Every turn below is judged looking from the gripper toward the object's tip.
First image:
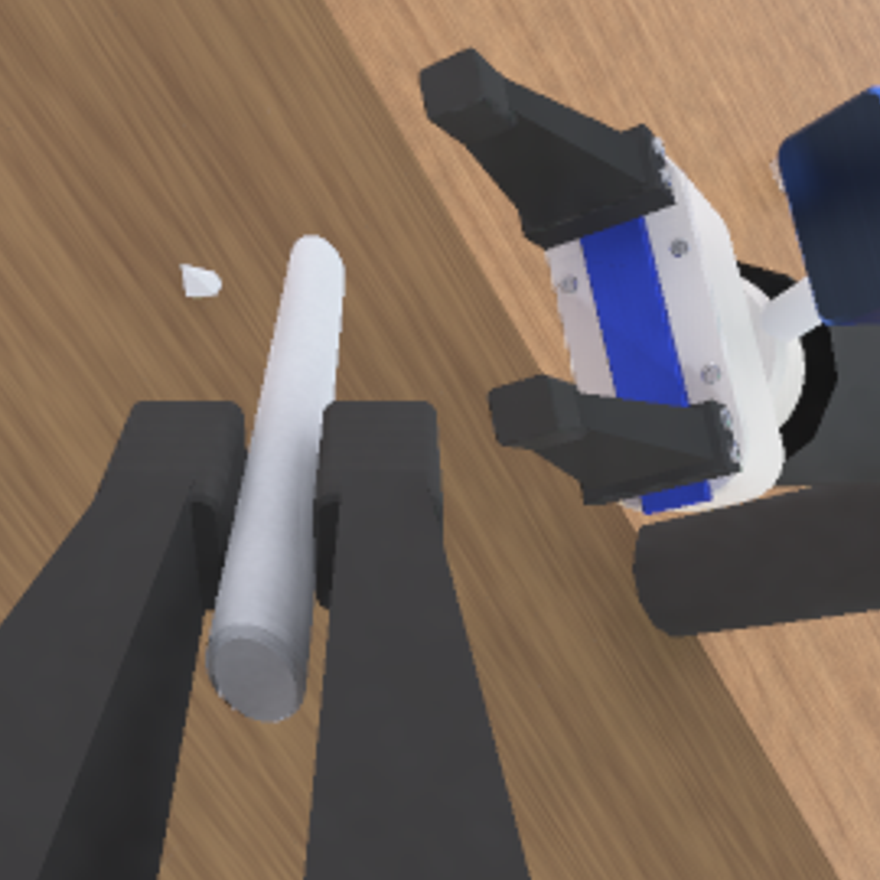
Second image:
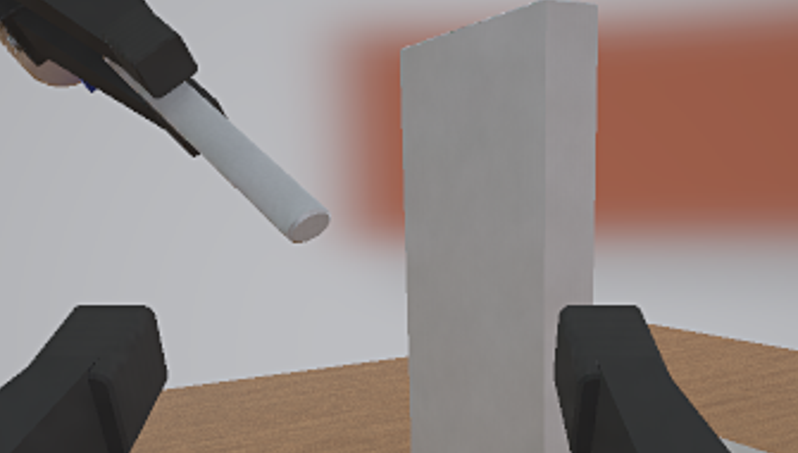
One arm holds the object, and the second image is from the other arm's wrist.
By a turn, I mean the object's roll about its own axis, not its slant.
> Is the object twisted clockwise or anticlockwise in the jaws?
anticlockwise
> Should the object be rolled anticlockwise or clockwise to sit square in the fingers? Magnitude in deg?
17° clockwise
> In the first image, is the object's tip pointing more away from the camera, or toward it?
away
